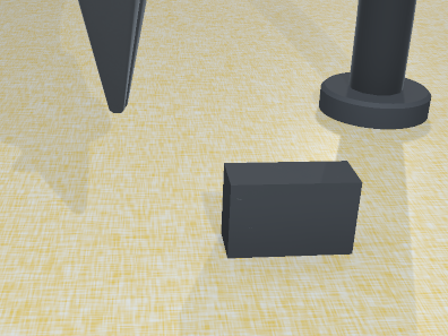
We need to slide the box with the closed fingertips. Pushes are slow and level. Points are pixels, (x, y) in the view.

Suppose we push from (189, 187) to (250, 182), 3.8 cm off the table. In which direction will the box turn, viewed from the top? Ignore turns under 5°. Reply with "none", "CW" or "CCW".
none
